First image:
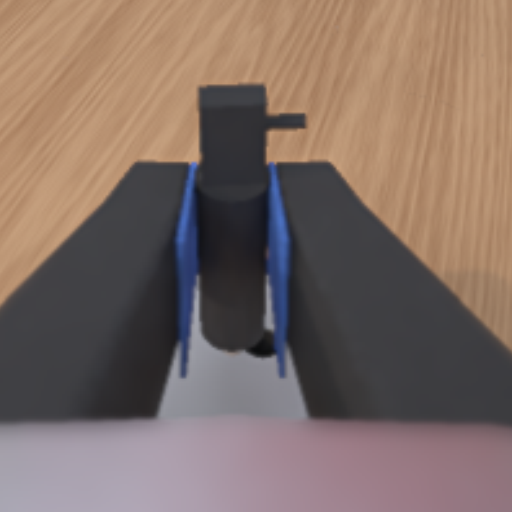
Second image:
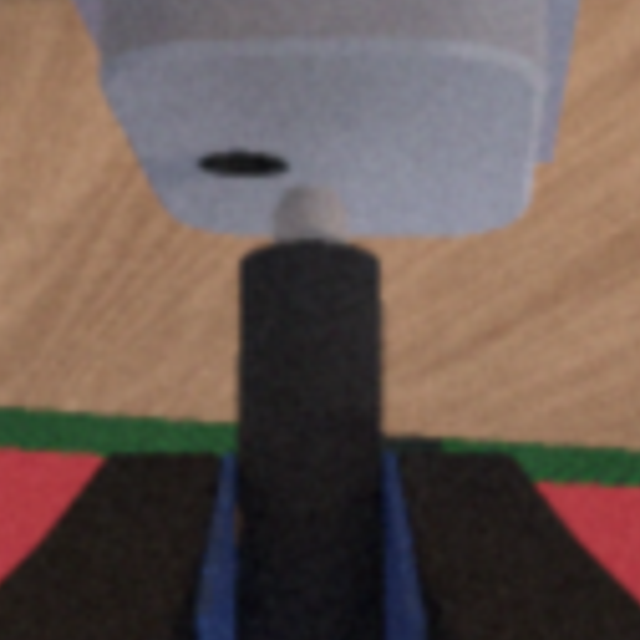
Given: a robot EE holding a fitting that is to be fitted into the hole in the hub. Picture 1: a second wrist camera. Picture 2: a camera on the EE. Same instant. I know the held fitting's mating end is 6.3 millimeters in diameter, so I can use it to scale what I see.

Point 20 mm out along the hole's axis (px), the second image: (236, 399)
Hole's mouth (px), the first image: (262, 342)
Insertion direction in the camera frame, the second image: [0.02, -0.97, 0.23]
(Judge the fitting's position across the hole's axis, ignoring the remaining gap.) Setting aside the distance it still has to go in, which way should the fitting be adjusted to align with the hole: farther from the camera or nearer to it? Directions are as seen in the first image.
Farther
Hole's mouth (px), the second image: (243, 165)
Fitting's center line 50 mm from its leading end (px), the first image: (232, 139)
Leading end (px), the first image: (232, 346)
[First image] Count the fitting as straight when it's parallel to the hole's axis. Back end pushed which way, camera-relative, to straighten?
Away from the camera.
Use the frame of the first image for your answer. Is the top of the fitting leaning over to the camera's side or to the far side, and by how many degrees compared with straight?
To the camera's side, 6 degrees.
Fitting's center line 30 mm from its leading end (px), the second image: (310, 558)
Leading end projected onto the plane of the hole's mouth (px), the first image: (232, 360)
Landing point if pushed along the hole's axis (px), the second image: (311, 150)
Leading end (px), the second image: (310, 195)
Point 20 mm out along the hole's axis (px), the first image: (267, 265)
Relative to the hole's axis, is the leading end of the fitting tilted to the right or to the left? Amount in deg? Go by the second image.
Left, 1°
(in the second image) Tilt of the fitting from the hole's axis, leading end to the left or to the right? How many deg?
Left, 1°
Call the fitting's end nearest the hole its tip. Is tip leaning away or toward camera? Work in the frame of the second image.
away
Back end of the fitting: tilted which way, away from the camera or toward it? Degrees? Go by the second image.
Toward the camera, 6°
